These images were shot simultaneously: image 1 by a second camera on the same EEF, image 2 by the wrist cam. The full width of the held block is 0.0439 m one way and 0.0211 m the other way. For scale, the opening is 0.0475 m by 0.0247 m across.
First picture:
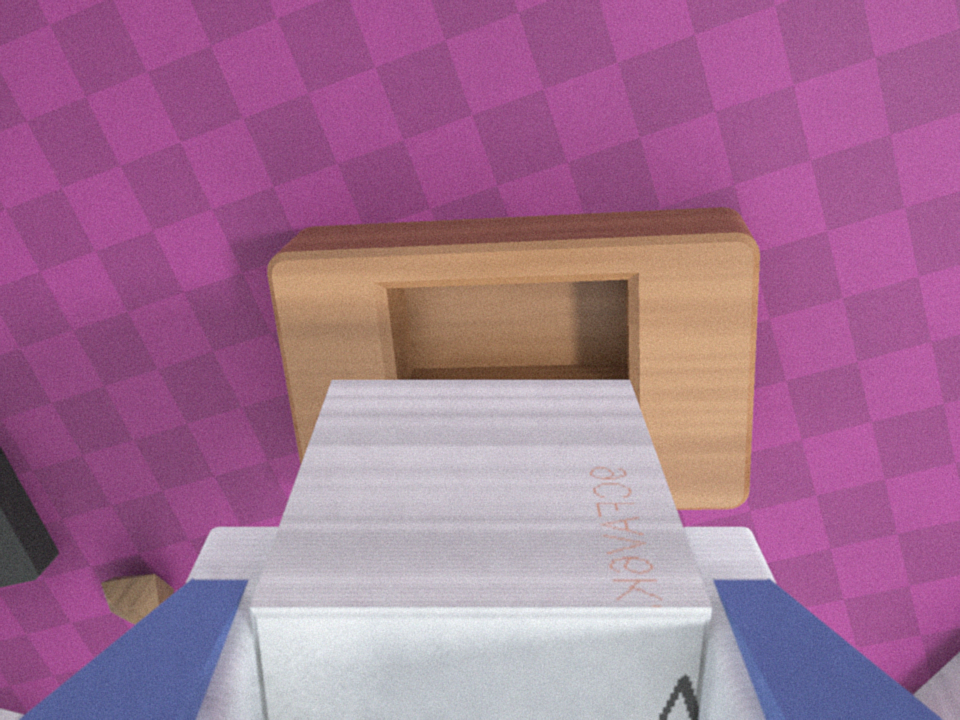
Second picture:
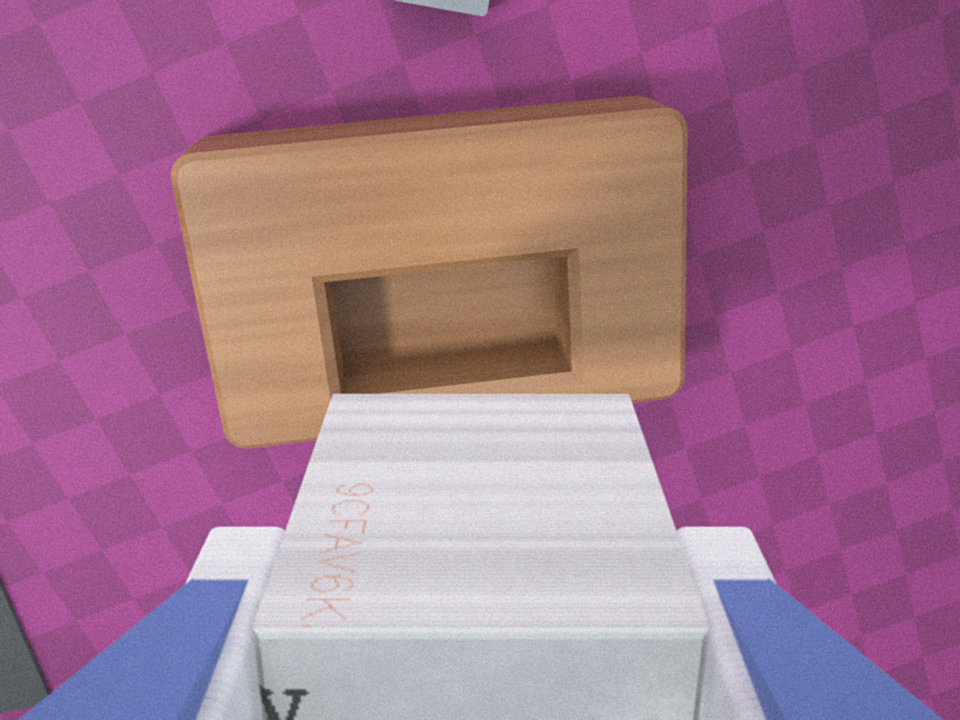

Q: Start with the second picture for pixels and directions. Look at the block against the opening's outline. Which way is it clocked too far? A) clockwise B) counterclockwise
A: A
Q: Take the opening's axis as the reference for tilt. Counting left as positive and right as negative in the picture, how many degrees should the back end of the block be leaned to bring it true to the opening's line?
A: -6°
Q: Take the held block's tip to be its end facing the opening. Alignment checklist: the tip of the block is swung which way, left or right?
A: right
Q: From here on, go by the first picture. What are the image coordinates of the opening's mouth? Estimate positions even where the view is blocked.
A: [508, 346]
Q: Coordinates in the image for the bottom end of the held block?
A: [480, 441]
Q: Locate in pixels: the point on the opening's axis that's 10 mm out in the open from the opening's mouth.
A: [503, 366]
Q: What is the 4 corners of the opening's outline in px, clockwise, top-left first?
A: [384, 291], [628, 282], [630, 399], [398, 404]
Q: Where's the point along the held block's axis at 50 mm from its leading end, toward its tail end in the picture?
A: [480, 669]
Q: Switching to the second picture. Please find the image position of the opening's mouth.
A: [453, 331]
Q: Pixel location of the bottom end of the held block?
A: [480, 454]
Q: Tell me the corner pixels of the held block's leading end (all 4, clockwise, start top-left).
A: [339, 396], [622, 396], [615, 509], [346, 509]
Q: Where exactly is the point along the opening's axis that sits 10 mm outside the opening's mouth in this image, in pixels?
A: [457, 350]
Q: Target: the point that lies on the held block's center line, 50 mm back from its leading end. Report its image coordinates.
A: [480, 686]
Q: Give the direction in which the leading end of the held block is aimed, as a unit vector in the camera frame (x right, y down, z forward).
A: [0.00, -0.39, 0.92]
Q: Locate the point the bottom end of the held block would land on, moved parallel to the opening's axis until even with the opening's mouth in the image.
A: [455, 346]
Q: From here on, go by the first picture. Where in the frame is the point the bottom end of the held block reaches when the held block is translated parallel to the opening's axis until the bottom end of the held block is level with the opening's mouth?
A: [506, 331]
